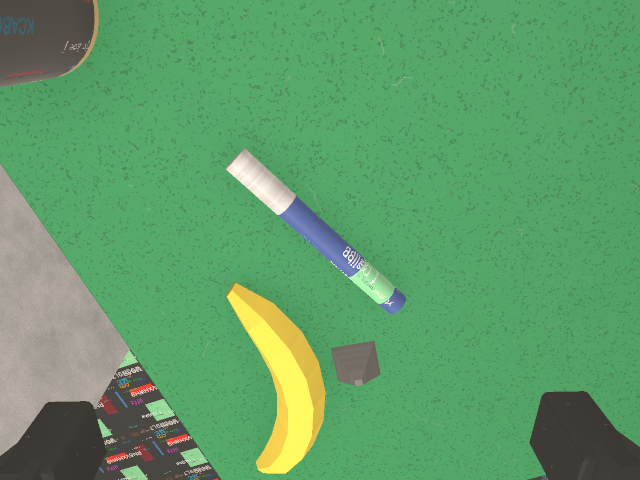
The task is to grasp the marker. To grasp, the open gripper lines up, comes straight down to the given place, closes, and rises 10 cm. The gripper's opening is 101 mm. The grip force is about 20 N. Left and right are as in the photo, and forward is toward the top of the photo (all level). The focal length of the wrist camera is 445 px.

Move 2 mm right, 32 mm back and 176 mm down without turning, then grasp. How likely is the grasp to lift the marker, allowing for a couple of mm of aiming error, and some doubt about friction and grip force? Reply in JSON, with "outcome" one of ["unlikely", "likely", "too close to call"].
{"outcome": "likely"}

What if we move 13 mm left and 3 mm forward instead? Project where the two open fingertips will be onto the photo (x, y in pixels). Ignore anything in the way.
(40, 421) and (481, 412)
